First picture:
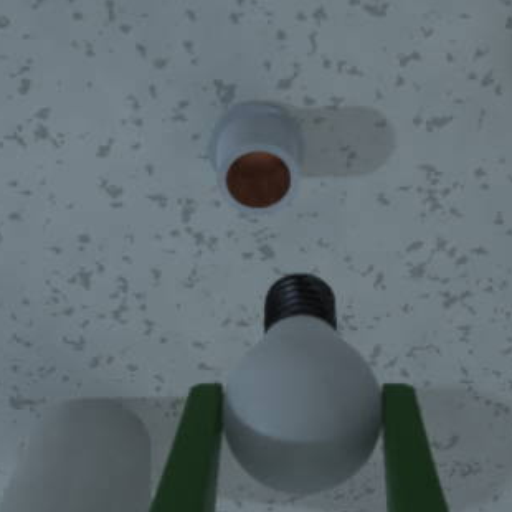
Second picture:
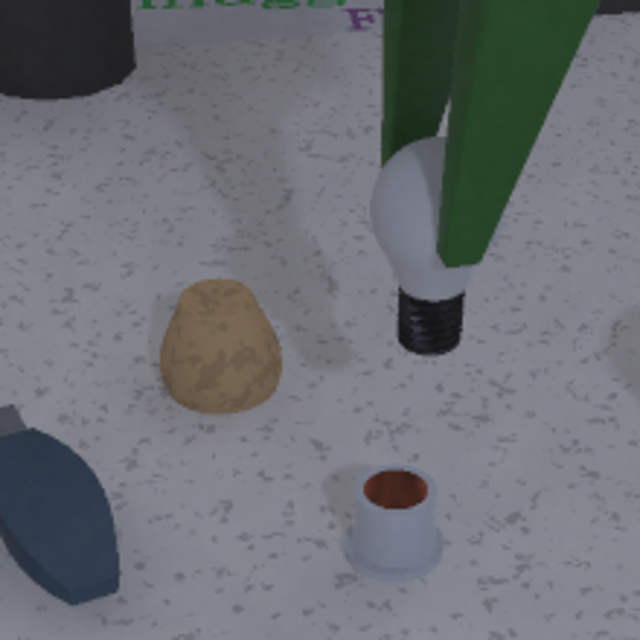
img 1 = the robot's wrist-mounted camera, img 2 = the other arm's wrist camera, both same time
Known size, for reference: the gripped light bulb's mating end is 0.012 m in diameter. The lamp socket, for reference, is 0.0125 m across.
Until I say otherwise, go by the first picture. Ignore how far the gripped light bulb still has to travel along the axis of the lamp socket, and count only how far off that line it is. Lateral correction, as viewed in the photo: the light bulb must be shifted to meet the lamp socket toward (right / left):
Left
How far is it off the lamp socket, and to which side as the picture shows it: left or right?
5.4 mm to the right
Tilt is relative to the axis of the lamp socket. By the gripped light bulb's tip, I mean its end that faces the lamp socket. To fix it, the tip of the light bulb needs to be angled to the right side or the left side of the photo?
It needs to be angled to the left side.
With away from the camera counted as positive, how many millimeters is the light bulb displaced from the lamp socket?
8.0 mm
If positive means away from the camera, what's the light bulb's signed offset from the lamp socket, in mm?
+8.0 mm
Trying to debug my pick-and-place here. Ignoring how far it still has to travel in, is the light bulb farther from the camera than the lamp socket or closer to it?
Farther
